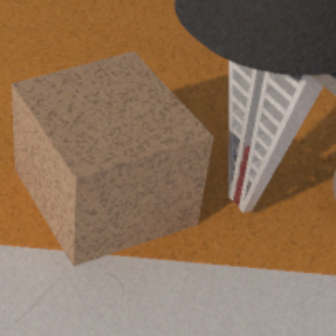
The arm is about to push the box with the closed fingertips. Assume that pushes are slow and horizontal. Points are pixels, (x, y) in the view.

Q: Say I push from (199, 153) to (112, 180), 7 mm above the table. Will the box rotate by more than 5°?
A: No.
